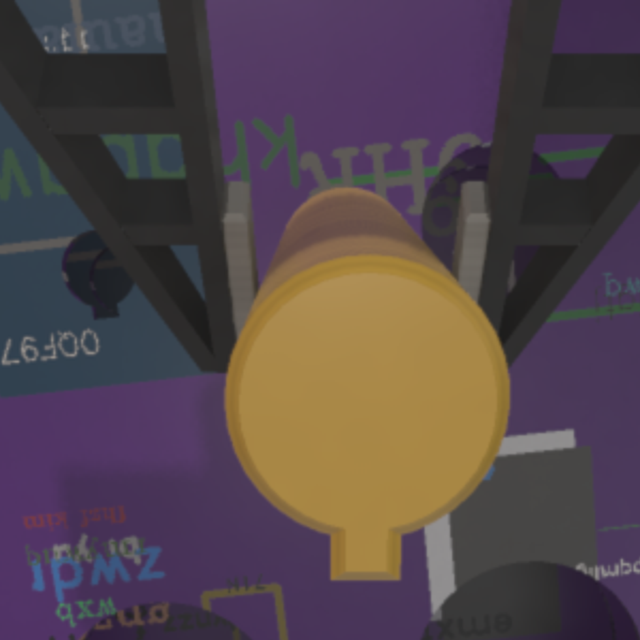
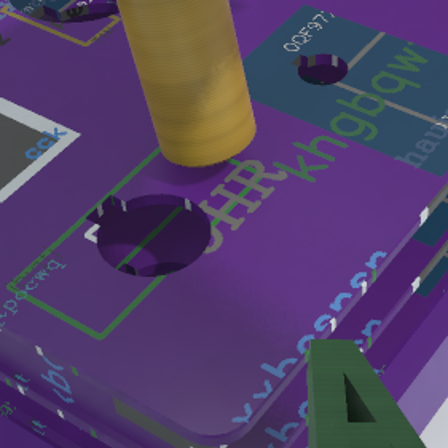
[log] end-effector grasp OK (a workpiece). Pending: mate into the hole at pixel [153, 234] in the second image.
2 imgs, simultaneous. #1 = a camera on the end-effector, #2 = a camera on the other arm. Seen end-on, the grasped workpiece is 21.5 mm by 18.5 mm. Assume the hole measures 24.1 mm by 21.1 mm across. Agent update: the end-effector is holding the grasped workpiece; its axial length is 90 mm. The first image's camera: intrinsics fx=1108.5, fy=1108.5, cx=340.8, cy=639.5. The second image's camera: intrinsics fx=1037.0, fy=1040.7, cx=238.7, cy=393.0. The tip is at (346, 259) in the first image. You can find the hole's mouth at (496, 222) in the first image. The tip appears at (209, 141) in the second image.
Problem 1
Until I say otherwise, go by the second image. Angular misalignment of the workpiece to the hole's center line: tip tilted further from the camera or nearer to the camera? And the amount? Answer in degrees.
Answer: nearer, 8°
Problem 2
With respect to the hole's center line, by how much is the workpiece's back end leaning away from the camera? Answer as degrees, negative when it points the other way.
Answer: 8
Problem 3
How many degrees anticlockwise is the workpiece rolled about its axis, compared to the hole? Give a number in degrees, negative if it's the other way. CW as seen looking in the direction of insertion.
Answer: -6
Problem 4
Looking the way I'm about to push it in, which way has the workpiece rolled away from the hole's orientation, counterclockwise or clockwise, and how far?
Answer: Clockwise, 6°.
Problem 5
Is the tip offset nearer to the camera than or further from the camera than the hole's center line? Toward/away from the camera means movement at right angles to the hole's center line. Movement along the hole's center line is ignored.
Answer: further
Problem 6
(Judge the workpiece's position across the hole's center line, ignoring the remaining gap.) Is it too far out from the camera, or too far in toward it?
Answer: Too far out from the camera, 17.8 mm.
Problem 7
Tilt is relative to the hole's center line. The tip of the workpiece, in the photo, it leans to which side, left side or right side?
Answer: right
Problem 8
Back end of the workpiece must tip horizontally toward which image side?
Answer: Right
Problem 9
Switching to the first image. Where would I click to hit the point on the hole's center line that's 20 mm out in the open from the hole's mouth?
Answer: (519, 202)
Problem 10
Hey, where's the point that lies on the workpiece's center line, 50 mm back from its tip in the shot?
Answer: (354, 314)
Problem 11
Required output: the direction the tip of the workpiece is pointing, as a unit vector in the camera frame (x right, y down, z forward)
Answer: [-0.01, -0.42, 0.91]
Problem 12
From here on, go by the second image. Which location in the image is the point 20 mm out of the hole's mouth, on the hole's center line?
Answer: (139, 147)
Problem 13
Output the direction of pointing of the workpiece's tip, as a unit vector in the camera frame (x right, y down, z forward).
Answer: [0.20, 0.68, 0.71]
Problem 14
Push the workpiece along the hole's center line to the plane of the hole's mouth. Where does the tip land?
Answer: (211, 160)
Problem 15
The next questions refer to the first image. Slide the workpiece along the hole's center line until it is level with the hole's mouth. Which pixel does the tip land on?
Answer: (346, 262)
